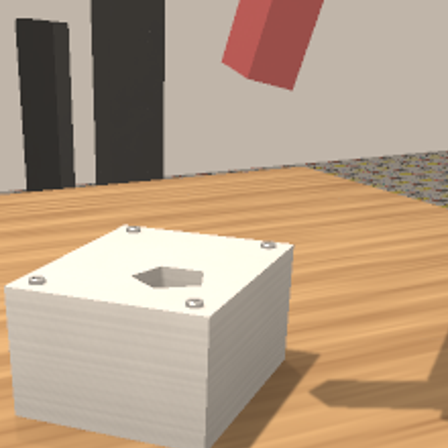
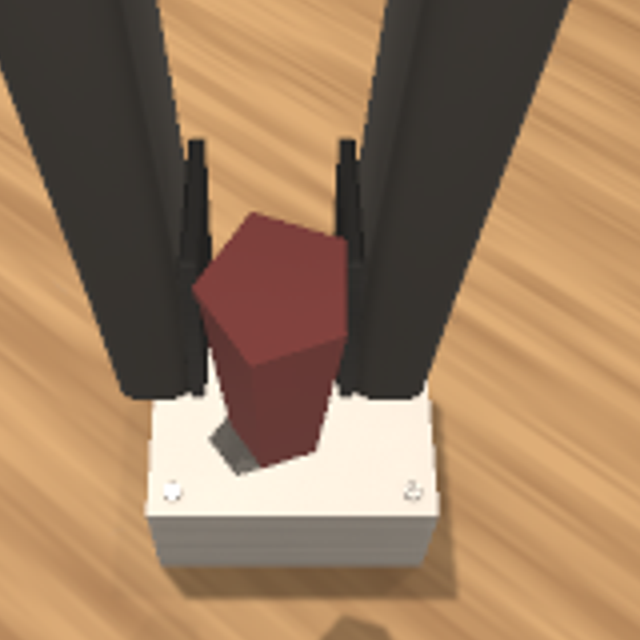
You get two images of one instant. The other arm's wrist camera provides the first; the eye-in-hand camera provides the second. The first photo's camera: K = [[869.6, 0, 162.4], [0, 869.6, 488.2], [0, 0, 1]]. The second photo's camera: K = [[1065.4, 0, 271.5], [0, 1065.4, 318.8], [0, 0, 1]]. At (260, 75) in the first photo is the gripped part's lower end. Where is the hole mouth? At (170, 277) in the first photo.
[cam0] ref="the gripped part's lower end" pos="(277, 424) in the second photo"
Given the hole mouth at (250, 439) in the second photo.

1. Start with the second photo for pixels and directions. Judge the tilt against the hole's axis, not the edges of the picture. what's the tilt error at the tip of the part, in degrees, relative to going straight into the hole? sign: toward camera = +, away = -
-17°
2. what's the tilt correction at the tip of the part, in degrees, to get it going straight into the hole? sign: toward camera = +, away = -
+17°
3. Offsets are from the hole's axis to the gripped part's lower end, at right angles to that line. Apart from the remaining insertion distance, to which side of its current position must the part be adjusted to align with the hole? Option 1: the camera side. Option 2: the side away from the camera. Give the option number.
2
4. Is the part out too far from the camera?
No
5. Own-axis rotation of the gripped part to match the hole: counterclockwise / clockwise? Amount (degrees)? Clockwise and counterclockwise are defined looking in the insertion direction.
0°
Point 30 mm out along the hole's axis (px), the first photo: (171, 143)
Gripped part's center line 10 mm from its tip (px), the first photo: (277, 24)
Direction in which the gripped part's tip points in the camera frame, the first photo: [-0.27, 0.76, 0.59]
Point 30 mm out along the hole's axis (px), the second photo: (247, 376)
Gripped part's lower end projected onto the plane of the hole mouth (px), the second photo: (277, 512)
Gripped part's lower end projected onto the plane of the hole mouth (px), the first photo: (248, 279)
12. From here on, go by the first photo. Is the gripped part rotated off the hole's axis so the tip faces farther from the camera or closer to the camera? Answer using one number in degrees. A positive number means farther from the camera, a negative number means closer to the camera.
6
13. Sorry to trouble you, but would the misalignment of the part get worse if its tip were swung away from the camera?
Yes
